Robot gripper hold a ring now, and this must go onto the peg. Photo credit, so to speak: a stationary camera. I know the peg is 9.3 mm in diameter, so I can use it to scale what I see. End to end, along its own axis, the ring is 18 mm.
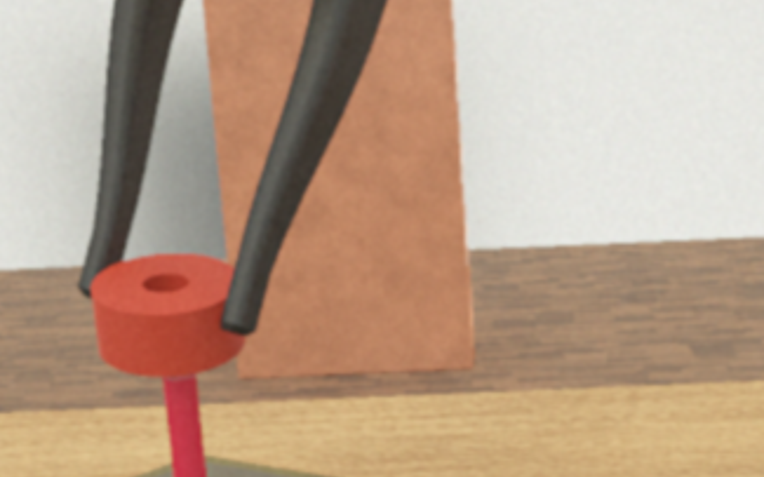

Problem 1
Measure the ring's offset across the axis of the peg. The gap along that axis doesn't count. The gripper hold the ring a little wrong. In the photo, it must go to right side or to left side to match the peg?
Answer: Right side
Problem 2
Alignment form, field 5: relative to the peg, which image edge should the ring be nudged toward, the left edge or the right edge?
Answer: Right edge
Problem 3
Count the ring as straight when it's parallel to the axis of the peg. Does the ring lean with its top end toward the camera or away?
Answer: toward
